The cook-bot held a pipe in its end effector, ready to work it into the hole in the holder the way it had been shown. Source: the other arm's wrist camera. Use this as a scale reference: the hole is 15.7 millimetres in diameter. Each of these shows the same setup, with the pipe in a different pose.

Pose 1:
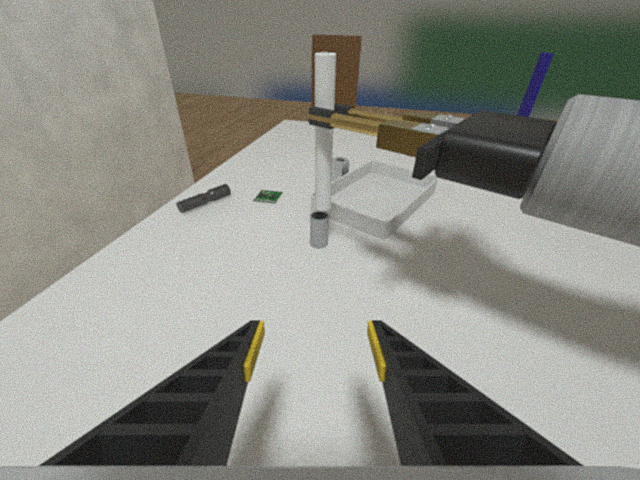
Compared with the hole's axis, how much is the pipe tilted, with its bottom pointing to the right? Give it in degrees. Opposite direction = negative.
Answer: 1

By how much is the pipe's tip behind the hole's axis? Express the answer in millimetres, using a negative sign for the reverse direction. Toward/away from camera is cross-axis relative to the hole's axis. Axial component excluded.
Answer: -3

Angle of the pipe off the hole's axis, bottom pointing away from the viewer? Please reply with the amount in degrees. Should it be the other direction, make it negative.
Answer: 1

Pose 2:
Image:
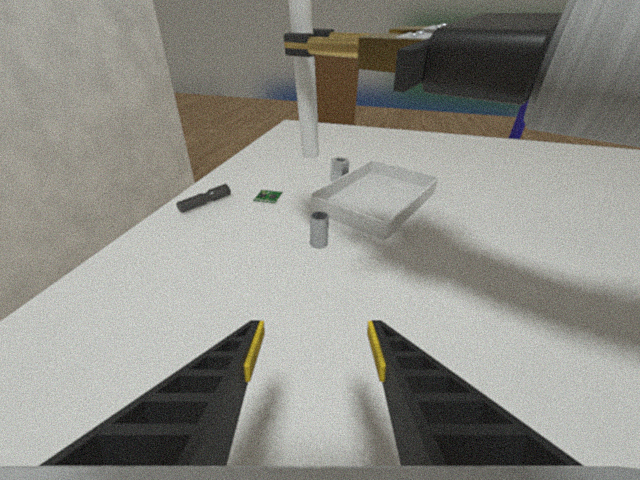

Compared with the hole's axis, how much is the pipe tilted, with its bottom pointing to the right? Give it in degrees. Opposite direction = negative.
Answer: 4

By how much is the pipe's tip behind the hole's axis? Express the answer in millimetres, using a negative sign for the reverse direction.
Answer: 3

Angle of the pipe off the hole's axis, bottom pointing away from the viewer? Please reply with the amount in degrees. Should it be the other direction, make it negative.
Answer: 6

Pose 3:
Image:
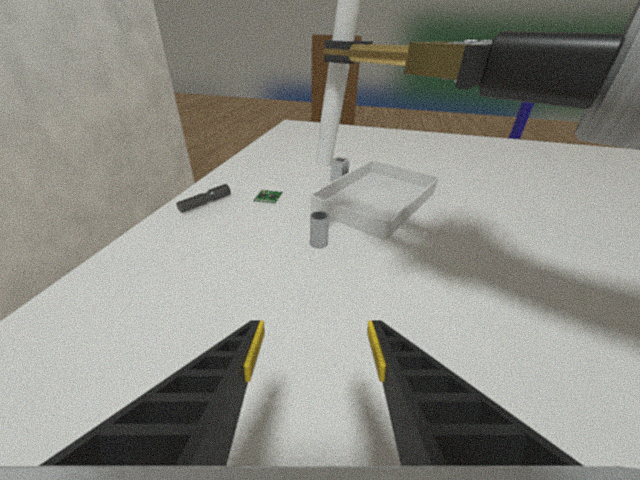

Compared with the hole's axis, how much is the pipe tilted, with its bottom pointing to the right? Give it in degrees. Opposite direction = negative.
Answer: -7

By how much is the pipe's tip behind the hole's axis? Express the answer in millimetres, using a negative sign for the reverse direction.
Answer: -2

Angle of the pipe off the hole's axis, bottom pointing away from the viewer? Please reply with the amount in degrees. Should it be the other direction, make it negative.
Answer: 3

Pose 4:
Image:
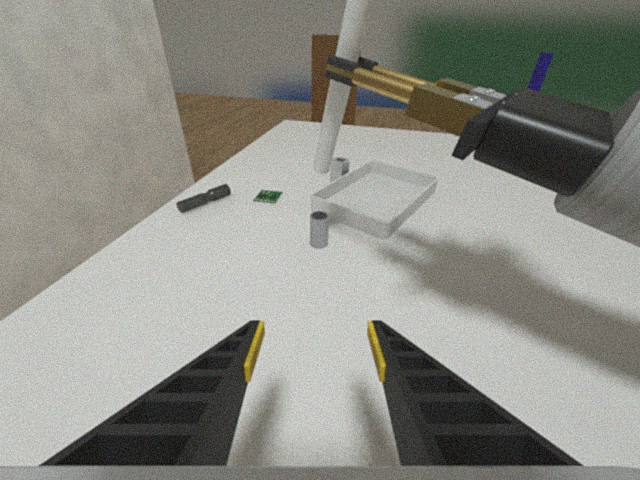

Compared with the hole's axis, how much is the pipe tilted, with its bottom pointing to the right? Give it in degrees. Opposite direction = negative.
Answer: -10

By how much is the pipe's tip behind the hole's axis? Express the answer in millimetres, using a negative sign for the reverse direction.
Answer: -2

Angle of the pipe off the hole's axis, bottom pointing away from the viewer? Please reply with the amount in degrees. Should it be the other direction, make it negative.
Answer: 15

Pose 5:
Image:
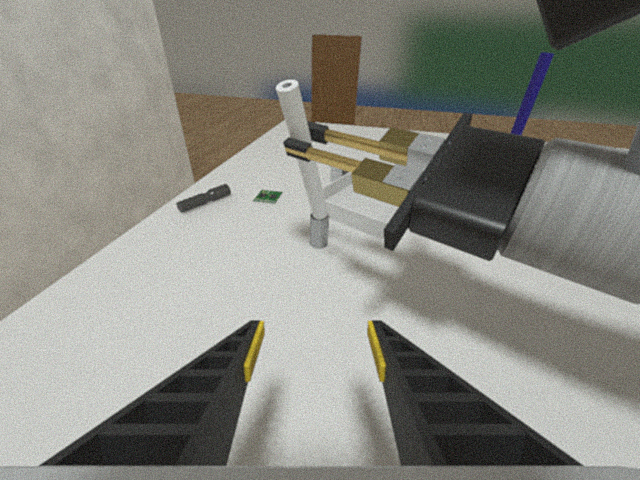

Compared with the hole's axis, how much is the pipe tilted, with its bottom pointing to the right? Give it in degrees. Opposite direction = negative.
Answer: 11

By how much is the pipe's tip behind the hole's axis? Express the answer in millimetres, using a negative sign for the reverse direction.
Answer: -2

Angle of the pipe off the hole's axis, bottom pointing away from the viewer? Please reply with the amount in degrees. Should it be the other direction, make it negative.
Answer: 18
